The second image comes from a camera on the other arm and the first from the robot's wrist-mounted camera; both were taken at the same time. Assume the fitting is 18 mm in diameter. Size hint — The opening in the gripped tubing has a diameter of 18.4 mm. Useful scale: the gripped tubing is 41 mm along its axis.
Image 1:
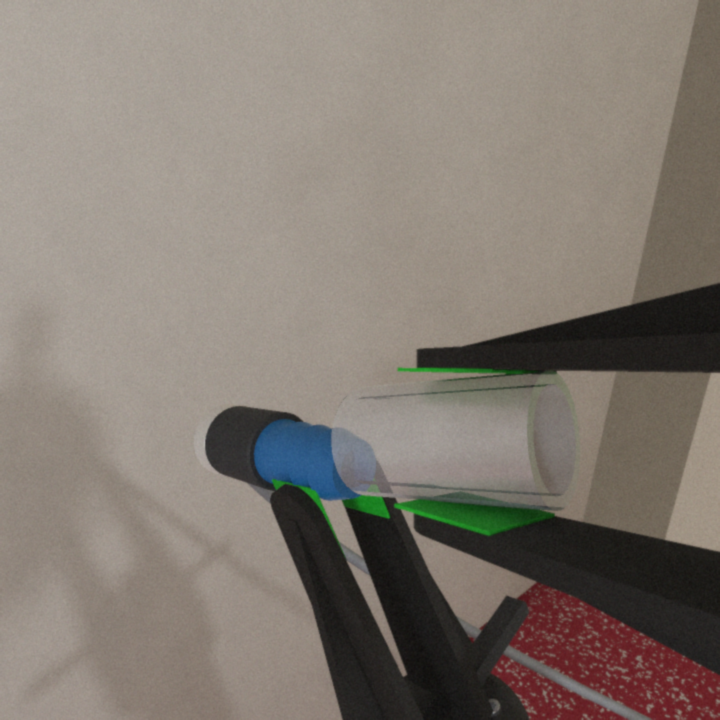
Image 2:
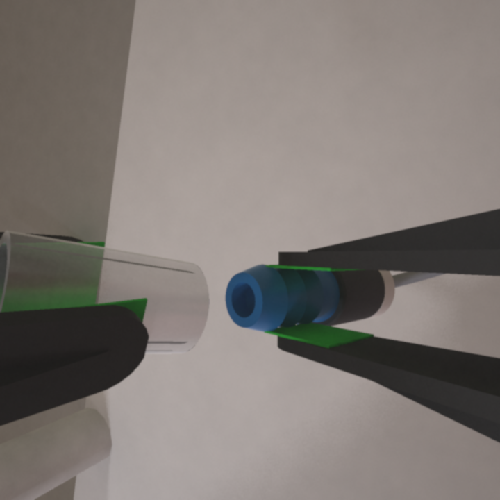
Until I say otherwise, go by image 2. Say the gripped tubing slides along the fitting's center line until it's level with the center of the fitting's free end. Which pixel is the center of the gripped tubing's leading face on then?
(216, 303)

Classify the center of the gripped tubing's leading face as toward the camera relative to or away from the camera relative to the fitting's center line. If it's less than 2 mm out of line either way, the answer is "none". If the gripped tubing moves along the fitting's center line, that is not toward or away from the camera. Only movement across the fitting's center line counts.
away

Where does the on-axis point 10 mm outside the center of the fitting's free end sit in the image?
(211, 303)

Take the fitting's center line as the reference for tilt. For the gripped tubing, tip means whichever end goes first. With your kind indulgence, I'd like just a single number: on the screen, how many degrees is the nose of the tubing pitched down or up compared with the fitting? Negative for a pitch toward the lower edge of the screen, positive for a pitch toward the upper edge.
-9°

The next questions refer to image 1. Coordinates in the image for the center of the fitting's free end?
(355, 468)

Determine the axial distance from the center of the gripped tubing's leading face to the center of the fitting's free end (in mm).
10.8 mm

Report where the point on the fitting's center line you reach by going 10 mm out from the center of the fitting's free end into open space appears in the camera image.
(385, 475)

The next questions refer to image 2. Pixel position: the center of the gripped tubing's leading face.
(183, 306)

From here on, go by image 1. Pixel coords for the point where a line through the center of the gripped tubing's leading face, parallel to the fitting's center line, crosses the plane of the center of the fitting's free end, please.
(334, 434)

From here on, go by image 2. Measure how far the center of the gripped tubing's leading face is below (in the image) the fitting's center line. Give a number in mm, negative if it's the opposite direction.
0.2

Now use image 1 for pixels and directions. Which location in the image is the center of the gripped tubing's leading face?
(367, 439)

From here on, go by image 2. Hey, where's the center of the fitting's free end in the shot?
(243, 299)

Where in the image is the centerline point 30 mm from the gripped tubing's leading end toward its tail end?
(56, 296)

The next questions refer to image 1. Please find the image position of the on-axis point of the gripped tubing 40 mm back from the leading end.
(552, 439)
